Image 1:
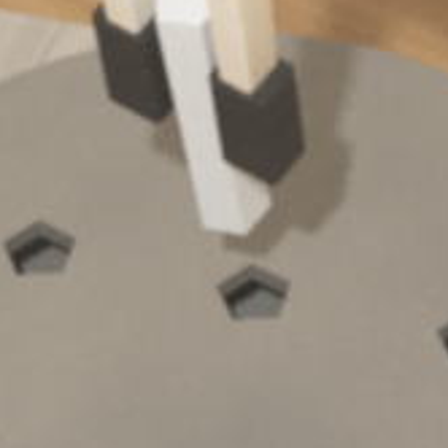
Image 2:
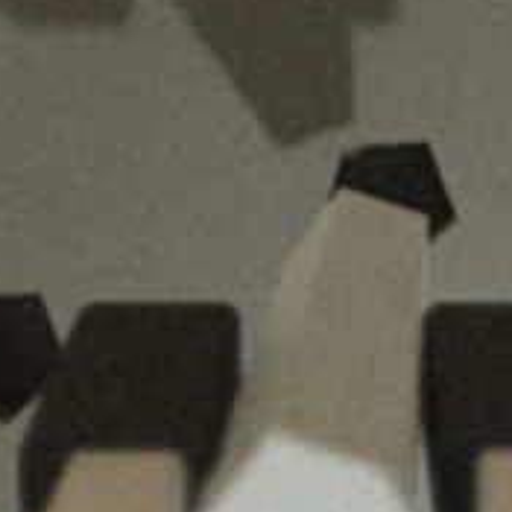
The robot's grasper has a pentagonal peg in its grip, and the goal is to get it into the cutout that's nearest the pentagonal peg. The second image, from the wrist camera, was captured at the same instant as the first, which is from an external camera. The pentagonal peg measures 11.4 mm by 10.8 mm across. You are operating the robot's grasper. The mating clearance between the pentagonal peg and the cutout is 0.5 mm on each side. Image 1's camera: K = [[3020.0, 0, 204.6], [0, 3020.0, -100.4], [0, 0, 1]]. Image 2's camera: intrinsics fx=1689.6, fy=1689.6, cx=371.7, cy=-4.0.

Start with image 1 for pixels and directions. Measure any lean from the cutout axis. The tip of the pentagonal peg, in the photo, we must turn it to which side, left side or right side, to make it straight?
left
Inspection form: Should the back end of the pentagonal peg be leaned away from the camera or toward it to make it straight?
The back end should be leaned 2° away from the camera.
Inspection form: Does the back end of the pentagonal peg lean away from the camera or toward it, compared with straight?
The back end leans 2° toward the camera.
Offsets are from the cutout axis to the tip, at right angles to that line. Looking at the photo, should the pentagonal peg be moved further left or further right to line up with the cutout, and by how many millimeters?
Further right, 3 mm
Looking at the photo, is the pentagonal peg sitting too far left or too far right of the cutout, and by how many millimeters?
Too far left, 3 mm
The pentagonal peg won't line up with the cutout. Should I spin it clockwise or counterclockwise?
Spin it 21° counterclockwise.
